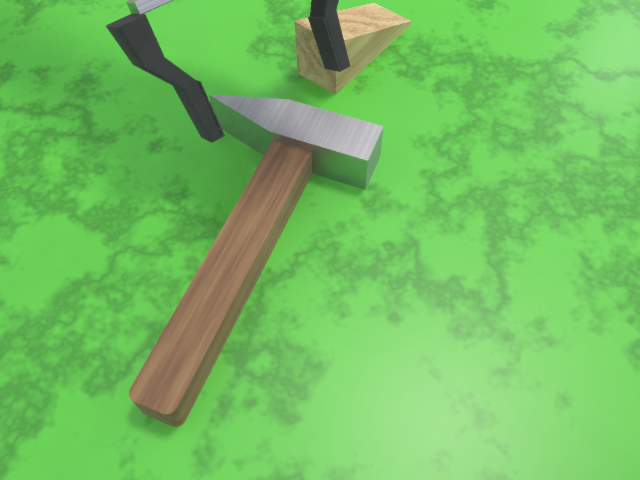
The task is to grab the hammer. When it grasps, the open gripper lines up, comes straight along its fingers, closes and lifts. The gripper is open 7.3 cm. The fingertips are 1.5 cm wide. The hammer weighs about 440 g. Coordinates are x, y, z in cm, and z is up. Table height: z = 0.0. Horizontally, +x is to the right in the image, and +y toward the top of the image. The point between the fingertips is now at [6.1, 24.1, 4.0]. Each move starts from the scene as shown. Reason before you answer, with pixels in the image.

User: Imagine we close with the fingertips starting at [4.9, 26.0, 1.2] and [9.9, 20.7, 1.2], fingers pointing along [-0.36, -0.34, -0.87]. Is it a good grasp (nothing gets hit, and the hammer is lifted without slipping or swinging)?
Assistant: Open fingertips: [260, 110] and [348, 183]
Their height above the table: 1.2 cm
Way in: a finger hits the hammer at [371, 151].
Answer: No.

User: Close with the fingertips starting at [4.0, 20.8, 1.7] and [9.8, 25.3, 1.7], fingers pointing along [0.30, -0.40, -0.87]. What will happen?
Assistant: Open fingertips: [238, 176] and [346, 113]
Their height above the table: 1.7 cm
Way in: clear.
The fingers overlap it by 1.4 cm from their tips.
They meet a corner or a slope.
That's too steep for friction to hold.
Answer: It slips out of the fingers as they lift.
